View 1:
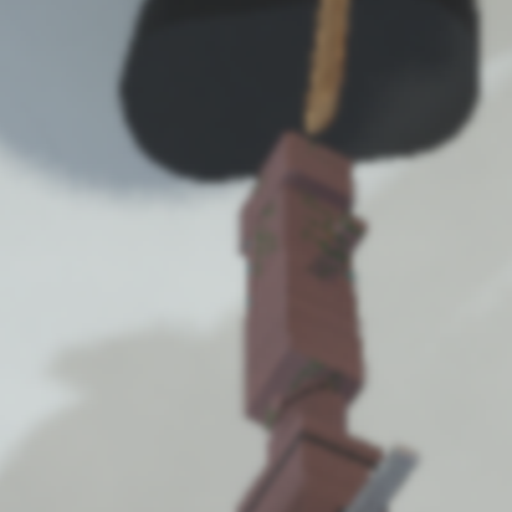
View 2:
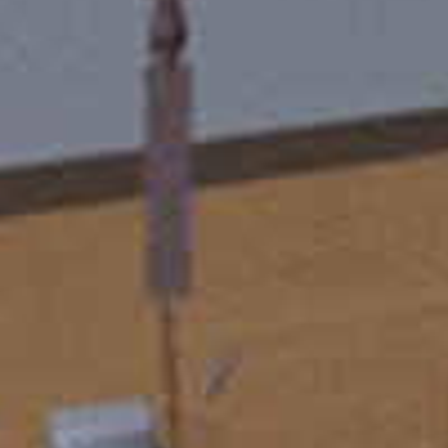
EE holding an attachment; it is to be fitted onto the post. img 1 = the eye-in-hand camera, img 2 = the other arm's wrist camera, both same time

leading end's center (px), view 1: (295, 187)
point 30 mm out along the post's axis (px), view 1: (306, 252)

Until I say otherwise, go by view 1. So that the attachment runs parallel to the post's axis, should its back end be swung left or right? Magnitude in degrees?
5° left

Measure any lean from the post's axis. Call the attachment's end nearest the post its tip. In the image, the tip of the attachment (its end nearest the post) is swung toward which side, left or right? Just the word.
left
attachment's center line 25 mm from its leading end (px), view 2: (168, 164)
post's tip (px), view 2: (165, 305)
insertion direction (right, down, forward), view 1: [0.00, -0.62, 0.78]
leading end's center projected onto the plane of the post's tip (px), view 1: (297, 165)

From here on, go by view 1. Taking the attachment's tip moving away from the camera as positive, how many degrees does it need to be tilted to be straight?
-2°

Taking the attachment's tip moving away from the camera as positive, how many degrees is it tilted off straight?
2°
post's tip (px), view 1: (322, 113)

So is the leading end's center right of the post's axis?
no

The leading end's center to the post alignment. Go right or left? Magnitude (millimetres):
2.1 mm right
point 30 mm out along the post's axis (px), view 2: (155, 159)
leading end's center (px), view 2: (168, 291)

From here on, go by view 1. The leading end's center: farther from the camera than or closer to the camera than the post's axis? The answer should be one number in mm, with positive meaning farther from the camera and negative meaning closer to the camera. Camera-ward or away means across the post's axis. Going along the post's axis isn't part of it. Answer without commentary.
+7.3

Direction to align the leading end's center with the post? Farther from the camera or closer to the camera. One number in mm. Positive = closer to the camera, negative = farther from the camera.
+7.3
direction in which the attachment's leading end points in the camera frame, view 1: [-0.09, -0.61, 0.79]
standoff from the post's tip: 5.2 mm
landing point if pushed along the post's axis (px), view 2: (169, 316)
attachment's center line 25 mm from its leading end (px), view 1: (300, 304)
